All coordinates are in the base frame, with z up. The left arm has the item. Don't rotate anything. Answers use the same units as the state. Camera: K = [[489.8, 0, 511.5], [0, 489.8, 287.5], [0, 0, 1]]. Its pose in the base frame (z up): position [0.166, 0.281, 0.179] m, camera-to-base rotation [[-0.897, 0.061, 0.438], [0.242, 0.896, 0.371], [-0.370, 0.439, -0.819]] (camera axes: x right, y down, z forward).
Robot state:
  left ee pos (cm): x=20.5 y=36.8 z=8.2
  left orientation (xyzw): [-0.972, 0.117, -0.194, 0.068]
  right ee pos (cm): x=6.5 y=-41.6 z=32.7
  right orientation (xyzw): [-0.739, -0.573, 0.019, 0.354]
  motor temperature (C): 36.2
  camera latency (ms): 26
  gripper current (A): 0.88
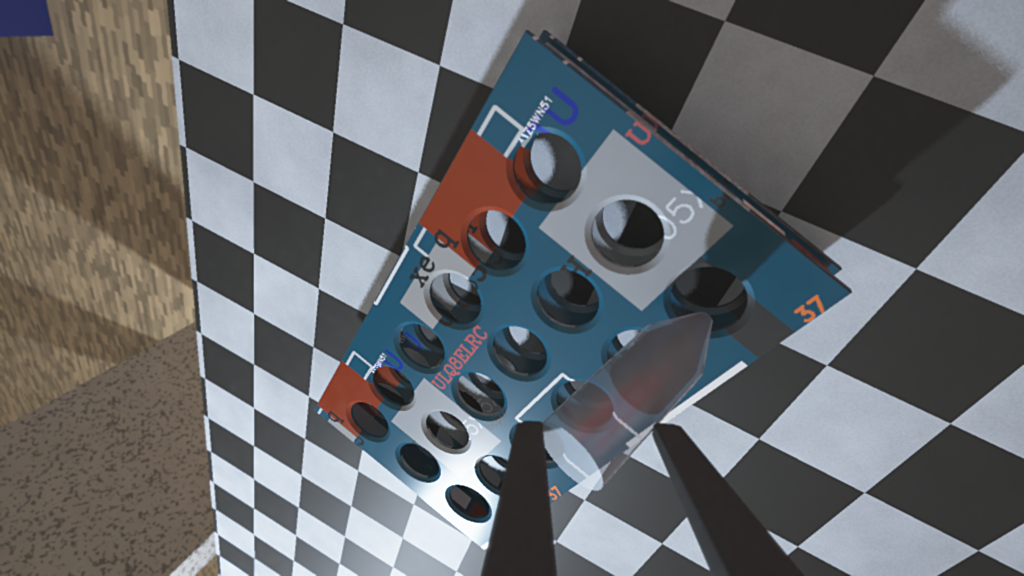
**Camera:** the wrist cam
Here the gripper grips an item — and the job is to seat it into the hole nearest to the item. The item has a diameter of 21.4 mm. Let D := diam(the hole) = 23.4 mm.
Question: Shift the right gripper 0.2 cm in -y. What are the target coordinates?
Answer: x=6.5 y=-41.8 z=32.7
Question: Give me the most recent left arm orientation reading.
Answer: [-0.972, 0.117, -0.194, 0.068]
